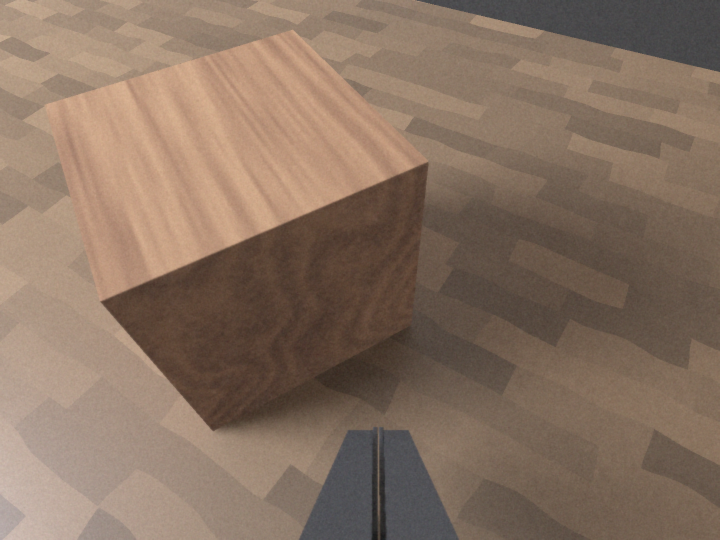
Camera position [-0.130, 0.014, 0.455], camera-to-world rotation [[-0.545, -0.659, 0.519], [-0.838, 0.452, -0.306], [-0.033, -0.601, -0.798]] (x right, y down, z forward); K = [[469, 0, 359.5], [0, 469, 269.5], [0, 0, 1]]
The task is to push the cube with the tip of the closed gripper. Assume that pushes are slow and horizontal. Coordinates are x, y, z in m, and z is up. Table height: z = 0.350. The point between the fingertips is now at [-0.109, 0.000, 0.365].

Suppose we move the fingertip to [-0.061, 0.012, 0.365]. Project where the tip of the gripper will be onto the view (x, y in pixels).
[222, 303]

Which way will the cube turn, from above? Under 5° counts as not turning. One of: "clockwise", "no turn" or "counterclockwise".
clockwise
